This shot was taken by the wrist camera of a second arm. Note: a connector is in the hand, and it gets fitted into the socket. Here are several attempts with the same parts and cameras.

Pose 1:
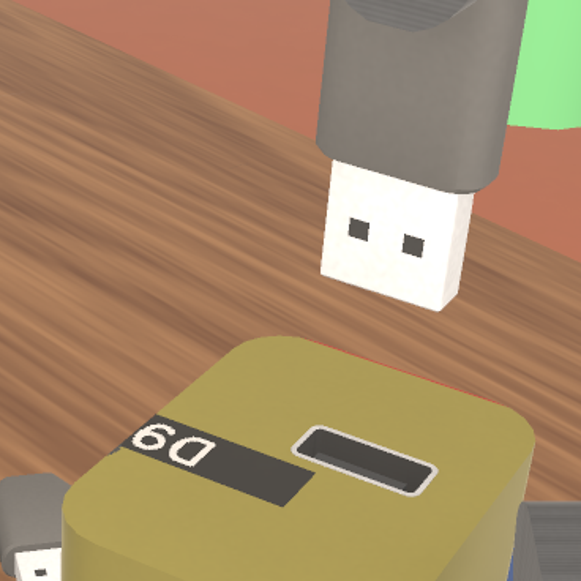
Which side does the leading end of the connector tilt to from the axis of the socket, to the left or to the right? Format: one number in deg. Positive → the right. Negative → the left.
0

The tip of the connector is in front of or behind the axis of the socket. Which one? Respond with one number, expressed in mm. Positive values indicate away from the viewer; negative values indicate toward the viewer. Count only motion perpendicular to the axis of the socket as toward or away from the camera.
0

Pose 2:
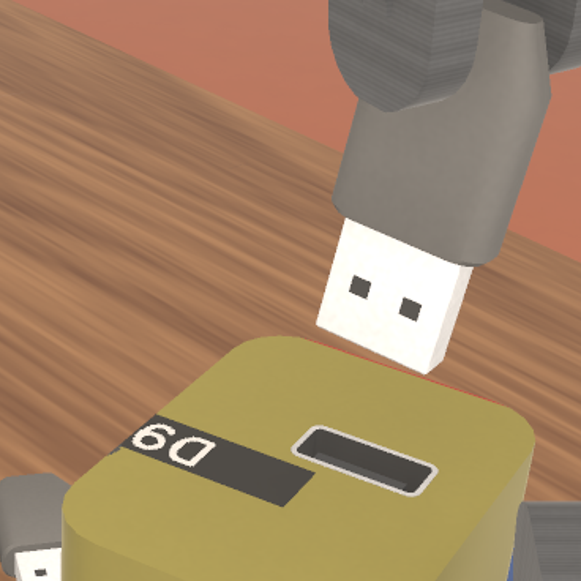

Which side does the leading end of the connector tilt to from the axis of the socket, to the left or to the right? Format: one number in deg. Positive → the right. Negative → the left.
-8

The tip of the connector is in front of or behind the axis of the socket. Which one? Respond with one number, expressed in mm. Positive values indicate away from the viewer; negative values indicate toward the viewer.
4

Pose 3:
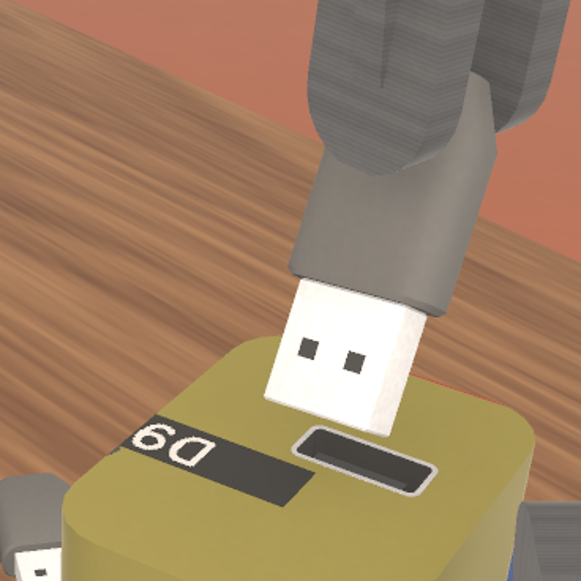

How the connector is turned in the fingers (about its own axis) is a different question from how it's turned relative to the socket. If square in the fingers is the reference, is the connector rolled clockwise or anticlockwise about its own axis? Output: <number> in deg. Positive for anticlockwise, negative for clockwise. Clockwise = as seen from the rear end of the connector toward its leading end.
2

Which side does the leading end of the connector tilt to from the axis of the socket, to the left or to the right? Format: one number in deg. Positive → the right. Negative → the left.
-10

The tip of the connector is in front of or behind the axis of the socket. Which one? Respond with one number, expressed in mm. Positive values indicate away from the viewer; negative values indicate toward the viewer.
-4

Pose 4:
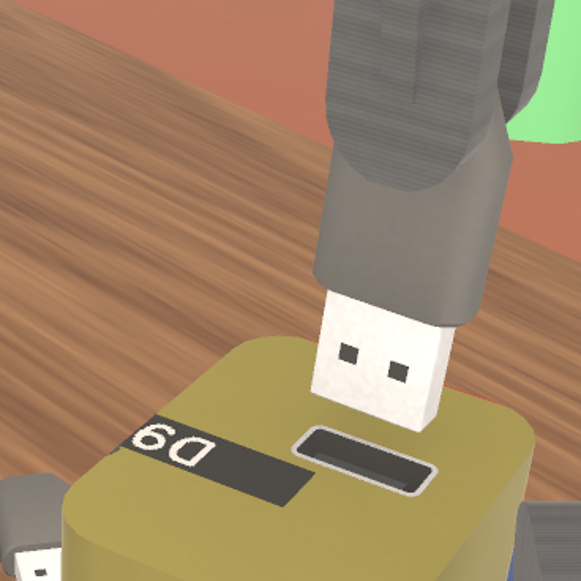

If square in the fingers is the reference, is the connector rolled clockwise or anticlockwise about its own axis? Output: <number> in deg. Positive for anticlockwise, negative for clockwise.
0

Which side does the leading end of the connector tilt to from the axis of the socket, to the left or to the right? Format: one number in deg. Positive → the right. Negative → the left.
-3

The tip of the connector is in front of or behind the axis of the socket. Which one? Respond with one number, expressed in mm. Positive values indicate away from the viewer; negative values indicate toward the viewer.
4

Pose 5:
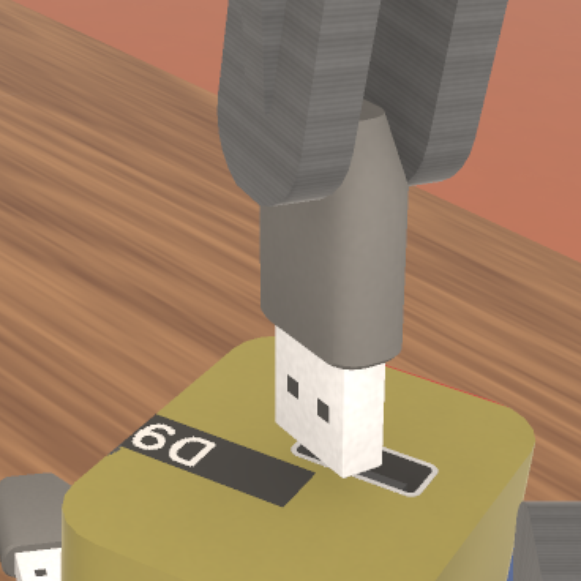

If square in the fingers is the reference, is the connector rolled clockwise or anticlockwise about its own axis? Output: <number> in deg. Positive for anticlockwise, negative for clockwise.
0

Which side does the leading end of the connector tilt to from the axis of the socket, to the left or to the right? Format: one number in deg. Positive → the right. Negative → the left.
5

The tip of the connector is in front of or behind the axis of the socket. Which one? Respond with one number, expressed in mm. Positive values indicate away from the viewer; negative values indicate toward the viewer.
-3

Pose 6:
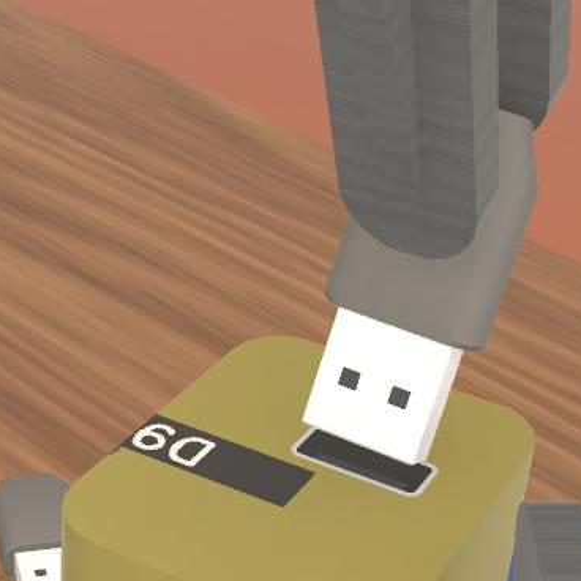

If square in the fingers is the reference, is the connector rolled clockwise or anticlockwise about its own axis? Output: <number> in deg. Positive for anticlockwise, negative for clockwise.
-2

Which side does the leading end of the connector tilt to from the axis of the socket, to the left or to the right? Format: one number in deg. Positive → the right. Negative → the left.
-10

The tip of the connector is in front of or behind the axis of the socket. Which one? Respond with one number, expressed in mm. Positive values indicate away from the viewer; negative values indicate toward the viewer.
0
